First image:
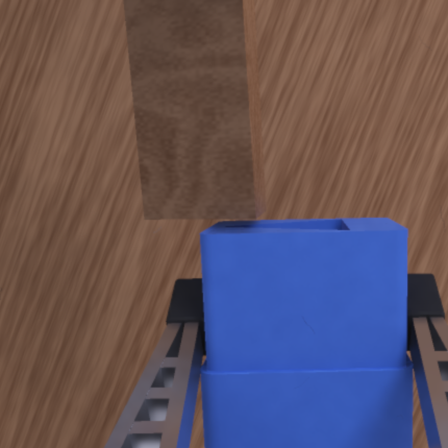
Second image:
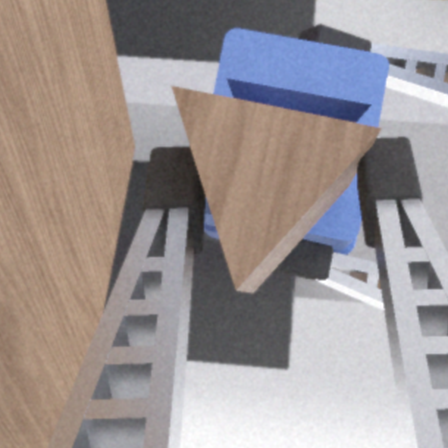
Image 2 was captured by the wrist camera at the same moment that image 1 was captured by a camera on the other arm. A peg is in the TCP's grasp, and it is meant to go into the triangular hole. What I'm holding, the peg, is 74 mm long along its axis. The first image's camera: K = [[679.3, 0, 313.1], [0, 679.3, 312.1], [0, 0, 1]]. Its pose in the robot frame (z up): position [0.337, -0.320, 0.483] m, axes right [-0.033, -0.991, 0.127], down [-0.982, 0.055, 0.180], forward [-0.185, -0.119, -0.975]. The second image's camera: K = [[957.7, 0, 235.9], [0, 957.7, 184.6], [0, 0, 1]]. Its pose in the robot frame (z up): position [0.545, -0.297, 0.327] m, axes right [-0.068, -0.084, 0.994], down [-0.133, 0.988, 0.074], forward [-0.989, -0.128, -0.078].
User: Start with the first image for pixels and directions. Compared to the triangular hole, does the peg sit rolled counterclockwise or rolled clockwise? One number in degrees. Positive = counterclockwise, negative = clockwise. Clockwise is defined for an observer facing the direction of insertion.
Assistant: -1.1
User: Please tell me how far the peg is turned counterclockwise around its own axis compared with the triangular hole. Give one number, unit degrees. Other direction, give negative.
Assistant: -1.1
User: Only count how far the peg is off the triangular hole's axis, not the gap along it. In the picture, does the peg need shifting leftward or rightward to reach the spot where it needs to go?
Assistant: It needs shifting rightward.
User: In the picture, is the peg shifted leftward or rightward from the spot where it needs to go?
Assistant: It's shifted leftward.
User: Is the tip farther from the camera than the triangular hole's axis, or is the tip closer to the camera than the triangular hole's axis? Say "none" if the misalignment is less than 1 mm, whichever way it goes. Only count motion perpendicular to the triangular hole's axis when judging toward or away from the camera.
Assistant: farther
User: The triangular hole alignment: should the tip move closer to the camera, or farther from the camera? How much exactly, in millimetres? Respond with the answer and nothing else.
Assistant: closer, 2.2 mm
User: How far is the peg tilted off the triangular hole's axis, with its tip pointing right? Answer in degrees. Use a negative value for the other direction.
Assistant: +1.5
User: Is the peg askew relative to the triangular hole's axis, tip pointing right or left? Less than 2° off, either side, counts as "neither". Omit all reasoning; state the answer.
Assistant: neither
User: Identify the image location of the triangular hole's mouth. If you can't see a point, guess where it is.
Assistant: (303, 224)
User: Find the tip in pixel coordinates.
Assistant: (222, 216)
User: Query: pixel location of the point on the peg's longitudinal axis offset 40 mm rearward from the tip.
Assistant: (209, 37)
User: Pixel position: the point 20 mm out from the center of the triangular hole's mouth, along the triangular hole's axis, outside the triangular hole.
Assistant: (301, 137)
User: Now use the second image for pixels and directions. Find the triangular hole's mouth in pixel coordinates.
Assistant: (290, 132)
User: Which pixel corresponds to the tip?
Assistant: (270, 211)
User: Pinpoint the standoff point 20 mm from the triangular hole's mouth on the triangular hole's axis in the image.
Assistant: (291, 113)
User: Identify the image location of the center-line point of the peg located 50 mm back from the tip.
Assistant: (265, 185)
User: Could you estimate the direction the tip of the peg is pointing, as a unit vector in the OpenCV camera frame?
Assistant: [0.05, 0.12, 0.99]
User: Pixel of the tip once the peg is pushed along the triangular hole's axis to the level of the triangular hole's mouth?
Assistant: (270, 212)
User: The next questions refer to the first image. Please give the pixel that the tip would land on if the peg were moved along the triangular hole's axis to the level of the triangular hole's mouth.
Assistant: (223, 226)
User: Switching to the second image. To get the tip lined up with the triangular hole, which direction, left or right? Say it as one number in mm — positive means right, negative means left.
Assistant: +4.8
